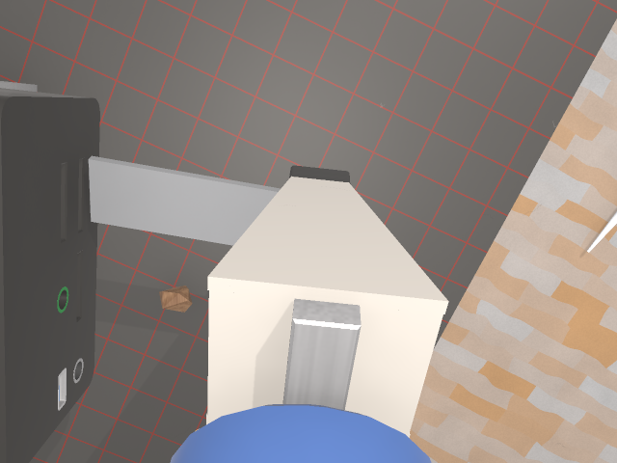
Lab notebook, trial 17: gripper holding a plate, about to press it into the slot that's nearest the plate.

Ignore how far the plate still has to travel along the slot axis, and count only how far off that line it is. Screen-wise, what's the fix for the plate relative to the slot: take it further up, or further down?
Take it further down on the screen.
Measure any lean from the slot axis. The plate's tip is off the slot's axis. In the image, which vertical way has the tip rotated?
Up
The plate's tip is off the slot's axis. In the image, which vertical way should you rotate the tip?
Down
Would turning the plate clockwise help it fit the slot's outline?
Yes.
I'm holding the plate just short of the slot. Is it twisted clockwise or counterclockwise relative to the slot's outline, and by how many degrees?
Counterclockwise, 18 degrees.
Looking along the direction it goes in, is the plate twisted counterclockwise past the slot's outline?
Yes.
